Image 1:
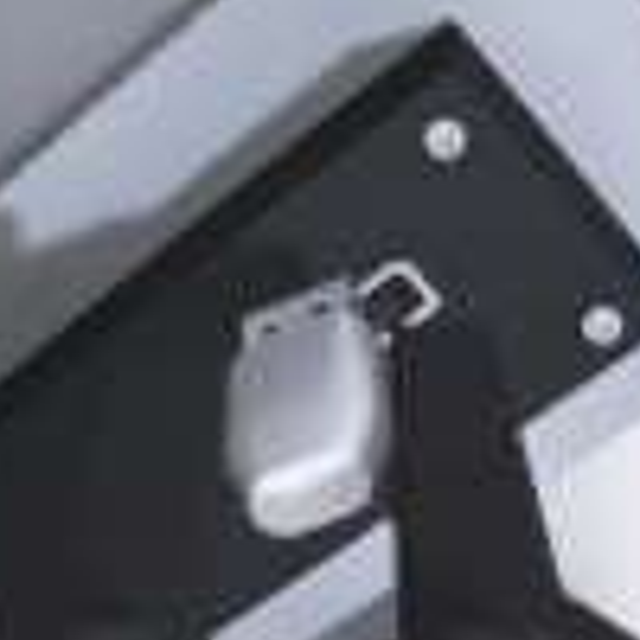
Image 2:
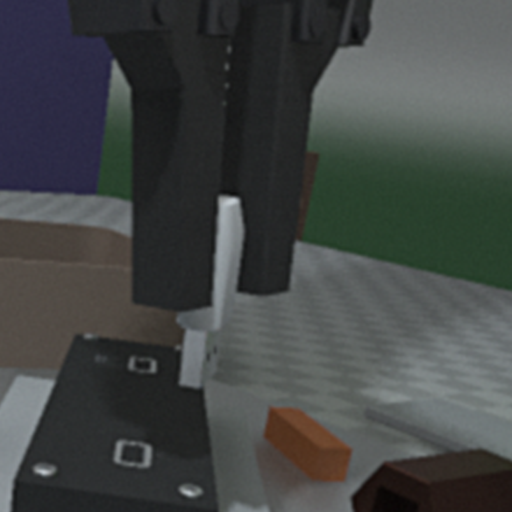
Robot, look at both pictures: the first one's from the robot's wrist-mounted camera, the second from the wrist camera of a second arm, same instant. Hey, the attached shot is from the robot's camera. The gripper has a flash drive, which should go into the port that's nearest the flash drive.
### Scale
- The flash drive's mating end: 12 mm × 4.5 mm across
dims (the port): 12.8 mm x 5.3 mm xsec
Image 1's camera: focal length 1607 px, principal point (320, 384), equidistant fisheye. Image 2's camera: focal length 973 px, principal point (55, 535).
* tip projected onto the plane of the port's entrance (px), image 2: (183, 462)
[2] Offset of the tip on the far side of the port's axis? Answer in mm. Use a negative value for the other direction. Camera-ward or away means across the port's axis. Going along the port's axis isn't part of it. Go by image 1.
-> -7.9
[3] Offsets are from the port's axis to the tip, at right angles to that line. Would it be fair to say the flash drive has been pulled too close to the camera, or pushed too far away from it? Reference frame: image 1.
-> pulled
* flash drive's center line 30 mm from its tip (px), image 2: (215, 229)
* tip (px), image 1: (303, 314)
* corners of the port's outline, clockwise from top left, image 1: (315, 331), (400, 268), (429, 301), (345, 363)
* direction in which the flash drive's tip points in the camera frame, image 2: [-0.05, 0.88, 0.48]
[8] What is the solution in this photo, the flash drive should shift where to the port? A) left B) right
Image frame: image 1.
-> B
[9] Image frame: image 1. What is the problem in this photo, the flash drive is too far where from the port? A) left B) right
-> A
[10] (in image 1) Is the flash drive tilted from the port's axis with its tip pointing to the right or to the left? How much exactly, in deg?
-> left, 6°
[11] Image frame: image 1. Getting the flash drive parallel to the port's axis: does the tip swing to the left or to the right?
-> right
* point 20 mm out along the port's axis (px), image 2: (147, 363)
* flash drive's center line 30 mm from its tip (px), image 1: (309, 462)
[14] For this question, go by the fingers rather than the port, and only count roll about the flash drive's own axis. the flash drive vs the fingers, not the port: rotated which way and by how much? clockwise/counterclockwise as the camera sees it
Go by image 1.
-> counterclockwise, 25°
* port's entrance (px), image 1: (372, 316)
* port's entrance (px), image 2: (133, 453)
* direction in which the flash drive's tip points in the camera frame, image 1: [-0.02, -0.46, 0.89]
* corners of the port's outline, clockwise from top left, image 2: (122, 442), (145, 446), (144, 465), (119, 461)
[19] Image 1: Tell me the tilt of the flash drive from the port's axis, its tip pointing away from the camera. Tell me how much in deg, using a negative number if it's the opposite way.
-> 1
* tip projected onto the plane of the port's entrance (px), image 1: (317, 244)
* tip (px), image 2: (197, 378)
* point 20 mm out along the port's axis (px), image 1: (363, 399)
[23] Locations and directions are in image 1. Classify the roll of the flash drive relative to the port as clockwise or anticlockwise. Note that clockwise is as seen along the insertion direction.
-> clockwise
